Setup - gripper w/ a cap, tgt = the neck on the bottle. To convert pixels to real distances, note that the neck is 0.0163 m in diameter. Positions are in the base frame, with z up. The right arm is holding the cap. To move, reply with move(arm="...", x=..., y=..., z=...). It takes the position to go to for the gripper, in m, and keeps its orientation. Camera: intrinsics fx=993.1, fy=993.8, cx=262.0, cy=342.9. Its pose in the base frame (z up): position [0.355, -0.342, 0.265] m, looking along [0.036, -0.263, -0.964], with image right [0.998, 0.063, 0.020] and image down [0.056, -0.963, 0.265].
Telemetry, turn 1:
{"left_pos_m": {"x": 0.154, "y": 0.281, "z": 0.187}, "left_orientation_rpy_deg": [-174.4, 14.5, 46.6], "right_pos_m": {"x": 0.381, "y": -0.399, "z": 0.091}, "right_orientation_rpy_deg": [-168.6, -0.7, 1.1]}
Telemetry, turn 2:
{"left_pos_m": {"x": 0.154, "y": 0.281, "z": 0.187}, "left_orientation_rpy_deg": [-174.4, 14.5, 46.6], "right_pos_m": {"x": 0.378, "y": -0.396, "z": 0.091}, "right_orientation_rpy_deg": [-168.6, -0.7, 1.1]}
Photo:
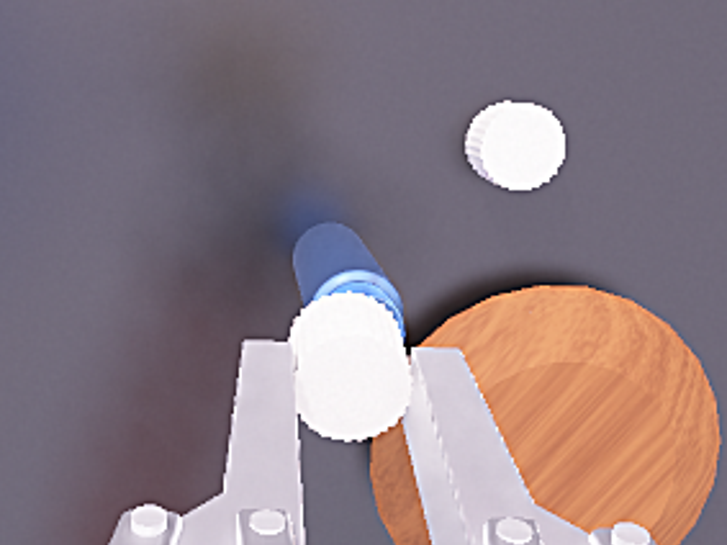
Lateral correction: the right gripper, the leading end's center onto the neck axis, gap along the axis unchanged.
move(arm="right", x=0.383, y=-0.396, z=0.091)
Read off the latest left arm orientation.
[-174.4, 14.5, 46.6]
